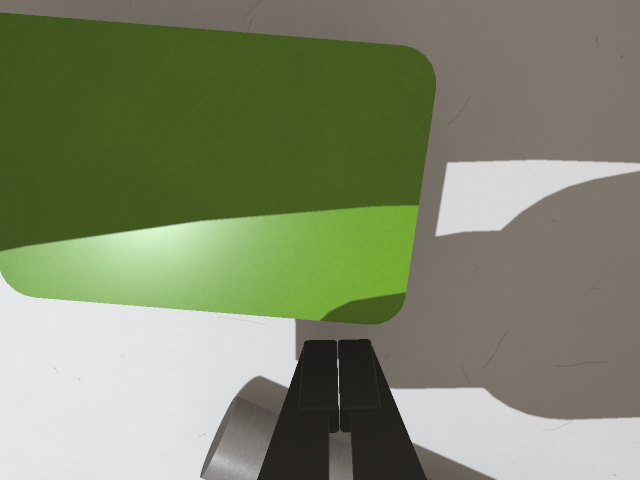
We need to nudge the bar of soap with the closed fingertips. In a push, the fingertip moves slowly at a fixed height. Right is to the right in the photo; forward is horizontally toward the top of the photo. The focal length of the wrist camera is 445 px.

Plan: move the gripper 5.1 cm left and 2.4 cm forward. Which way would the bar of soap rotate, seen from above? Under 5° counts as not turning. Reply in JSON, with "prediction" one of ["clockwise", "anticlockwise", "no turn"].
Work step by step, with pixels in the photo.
The push goes from [337, 350] to [142, 266].
In the photo, it goes mostly left.
The center of mass is at [217, 173]. Projected to the push's height, it's at [223, 169].
The push's line passes below the center of mass.
Pushing left, below the center of mass, turns it clockwise.
Answer: {"prediction": "clockwise"}
